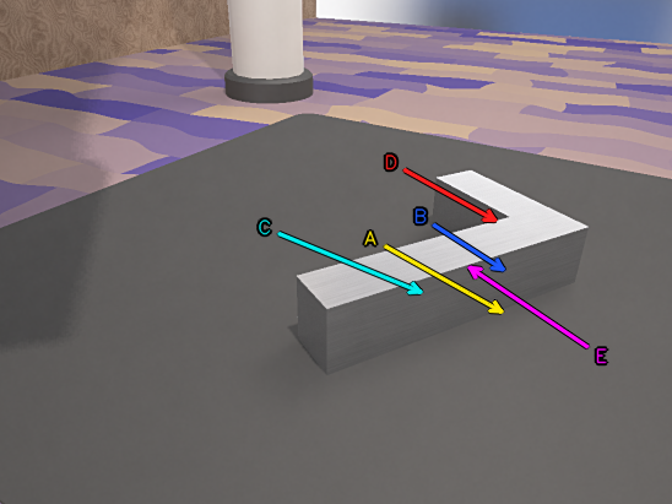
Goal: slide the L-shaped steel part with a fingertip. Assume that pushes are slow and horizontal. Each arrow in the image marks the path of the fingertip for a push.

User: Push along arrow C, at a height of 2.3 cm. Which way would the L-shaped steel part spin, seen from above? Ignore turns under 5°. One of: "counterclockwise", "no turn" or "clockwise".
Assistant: counterclockwise
